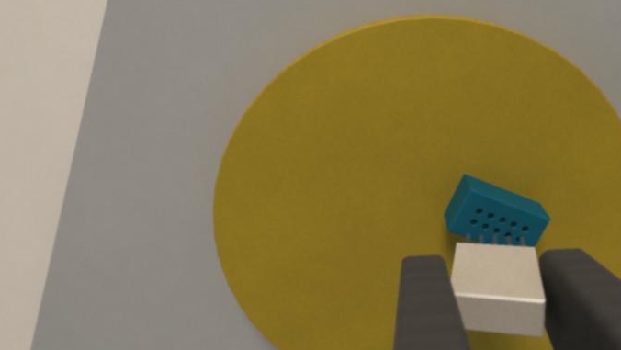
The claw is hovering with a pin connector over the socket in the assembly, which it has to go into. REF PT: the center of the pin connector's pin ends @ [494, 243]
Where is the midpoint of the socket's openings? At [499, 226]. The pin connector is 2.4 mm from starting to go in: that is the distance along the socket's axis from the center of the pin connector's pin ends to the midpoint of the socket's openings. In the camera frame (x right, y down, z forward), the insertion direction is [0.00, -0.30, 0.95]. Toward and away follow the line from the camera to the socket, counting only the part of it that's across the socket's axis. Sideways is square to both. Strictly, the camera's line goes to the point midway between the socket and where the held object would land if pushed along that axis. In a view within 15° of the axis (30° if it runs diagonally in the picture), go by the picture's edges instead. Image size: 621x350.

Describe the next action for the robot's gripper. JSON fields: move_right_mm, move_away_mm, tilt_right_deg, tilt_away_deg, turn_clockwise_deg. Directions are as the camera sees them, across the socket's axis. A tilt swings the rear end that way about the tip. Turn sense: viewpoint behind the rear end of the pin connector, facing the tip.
{"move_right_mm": 2.3, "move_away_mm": -1.7, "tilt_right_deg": 9, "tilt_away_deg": 10, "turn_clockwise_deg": 25}
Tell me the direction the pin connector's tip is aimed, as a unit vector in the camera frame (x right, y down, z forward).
[0.22, -0.22, 0.95]
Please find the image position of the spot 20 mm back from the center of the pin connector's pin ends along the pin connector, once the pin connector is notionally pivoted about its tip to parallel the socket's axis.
[524, 312]
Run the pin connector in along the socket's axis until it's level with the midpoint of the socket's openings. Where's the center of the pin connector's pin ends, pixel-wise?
[491, 237]
